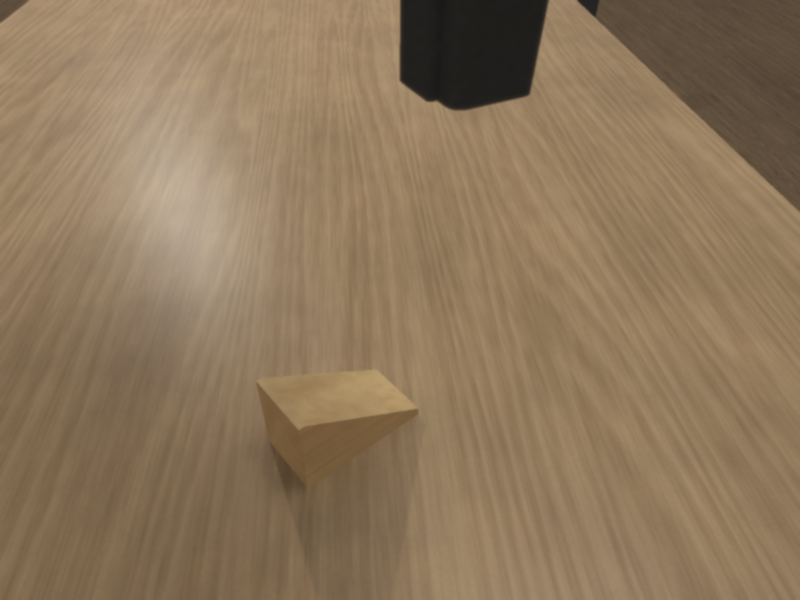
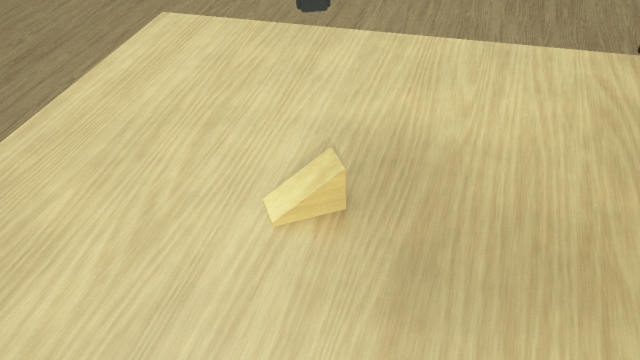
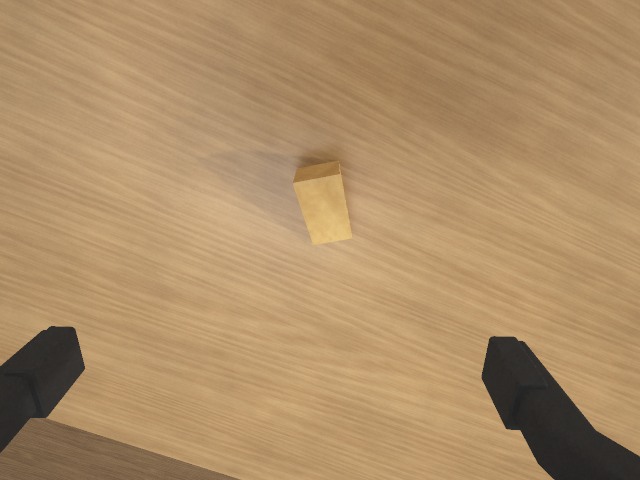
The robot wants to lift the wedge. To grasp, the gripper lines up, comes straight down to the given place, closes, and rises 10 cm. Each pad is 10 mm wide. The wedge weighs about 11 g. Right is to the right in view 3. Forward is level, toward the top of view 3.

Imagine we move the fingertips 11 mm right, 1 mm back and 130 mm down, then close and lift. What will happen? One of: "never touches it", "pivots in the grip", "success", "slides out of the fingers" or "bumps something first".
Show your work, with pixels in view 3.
Open fingertips: [233, 197] and [422, 201]
Their height above the table: 12 mm
Way in: clear.
The fingers overlap it by 14 mm from their tips.
Width at the pads: 25 mm
Once gripped, the pads press on it about 10° from head-on.
Weight: about 11 g
Center of mass: [323, 198], 1 mm horizontally from the middle of where it's gripped
The pads can hold that.
Answer: success

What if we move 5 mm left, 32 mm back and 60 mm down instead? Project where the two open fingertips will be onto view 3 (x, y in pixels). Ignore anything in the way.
[163, 319] and [408, 324]

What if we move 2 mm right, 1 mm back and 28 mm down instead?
[135, 294] and [457, 301]
